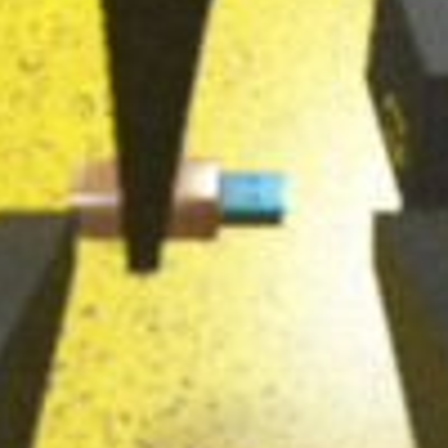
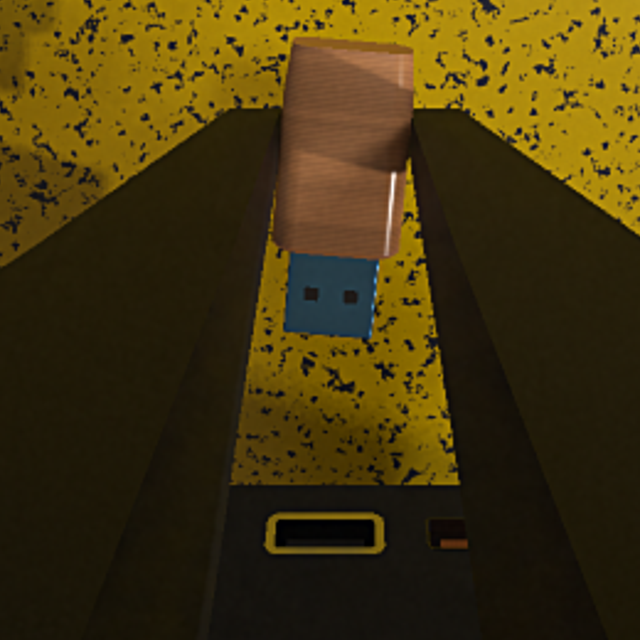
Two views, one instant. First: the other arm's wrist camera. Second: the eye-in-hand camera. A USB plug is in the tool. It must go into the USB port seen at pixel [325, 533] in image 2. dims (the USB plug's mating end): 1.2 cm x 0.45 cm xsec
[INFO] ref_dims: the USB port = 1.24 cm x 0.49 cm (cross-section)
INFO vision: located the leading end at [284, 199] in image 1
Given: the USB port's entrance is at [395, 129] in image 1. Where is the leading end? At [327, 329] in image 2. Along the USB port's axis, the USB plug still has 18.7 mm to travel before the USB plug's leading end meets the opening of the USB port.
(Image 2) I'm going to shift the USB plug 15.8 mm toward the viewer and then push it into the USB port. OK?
Not yet. Tilt the USB plug's rear end 5° to the left and 4° toward the viewer, pivoting on its leading end. Then make that move, and slide it straight in.
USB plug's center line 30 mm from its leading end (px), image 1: [122, 199]
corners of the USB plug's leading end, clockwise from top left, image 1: [284, 169], [285, 209], [285, 229], [283, 189]
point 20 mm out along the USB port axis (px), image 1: [284, 128]
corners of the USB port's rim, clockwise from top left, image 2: [276, 519], [374, 519], [375, 547], [273, 547]
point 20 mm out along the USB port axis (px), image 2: [324, 385]
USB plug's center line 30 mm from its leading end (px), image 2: [346, 113]
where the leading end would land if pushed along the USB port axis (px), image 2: [327, 453]
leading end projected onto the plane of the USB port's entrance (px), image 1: [384, 199]
